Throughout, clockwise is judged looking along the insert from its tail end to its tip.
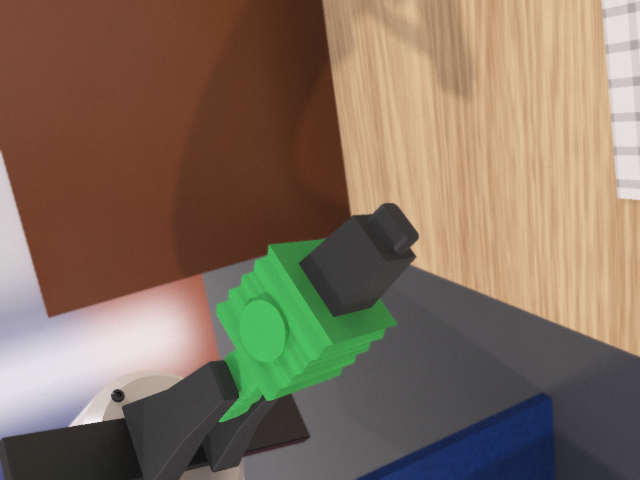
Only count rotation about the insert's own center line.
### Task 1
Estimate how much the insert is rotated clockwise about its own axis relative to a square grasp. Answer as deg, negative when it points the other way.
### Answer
8
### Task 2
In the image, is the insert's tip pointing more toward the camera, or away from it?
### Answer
Toward
